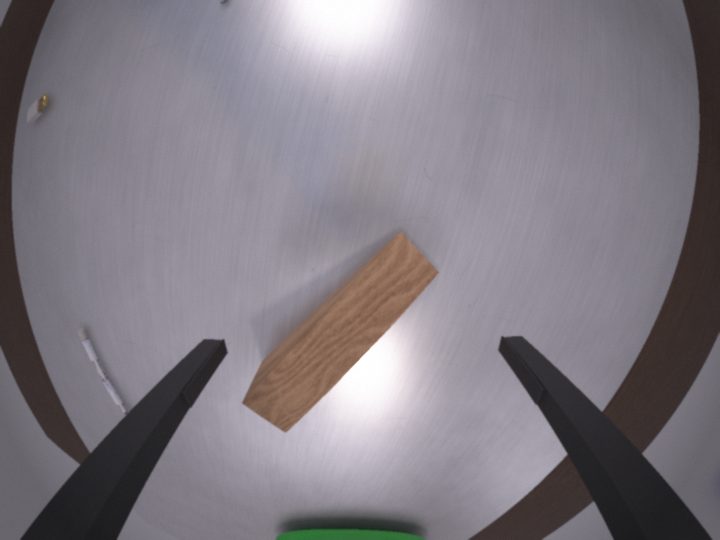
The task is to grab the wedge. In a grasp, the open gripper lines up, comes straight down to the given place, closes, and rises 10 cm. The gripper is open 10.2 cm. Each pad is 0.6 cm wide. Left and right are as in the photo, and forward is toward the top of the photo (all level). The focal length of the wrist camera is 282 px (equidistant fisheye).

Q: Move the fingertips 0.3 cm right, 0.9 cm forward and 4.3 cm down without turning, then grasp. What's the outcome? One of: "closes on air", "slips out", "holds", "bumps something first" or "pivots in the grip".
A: closes on air

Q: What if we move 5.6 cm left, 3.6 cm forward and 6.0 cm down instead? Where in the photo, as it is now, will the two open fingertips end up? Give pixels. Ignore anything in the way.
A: [178, 227] and [351, 217]

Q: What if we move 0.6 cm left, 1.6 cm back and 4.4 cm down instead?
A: [254, 325] and [447, 324]

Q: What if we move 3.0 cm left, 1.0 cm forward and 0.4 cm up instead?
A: [154, 322] and [429, 330]

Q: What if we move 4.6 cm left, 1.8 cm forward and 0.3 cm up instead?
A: [124, 299] and [379, 306]

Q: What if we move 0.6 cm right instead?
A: [241, 347] and [513, 341]

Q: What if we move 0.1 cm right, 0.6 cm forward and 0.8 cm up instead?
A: [217, 343] and [515, 339]

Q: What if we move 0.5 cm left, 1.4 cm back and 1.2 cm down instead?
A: [233, 357] and [470, 356]
